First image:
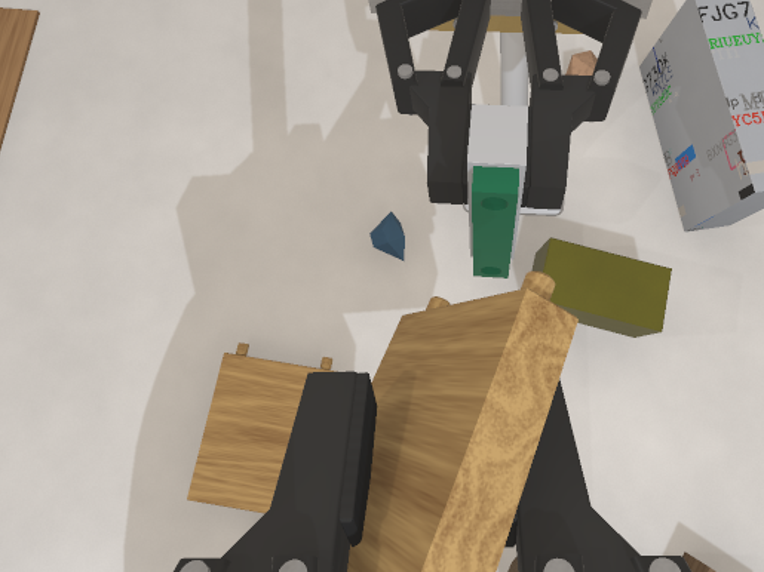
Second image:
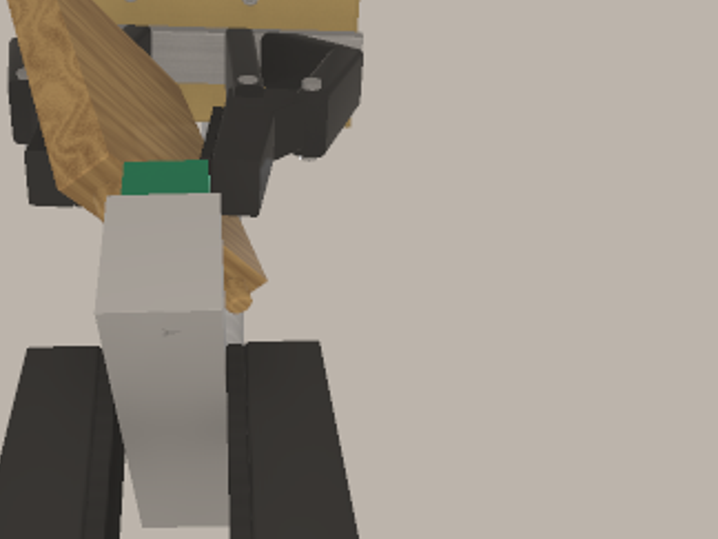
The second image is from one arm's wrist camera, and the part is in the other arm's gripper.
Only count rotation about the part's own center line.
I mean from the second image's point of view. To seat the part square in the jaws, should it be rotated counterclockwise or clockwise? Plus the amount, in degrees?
clockwise, 31°

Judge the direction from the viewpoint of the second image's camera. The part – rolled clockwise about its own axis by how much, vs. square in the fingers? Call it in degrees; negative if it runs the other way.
-31
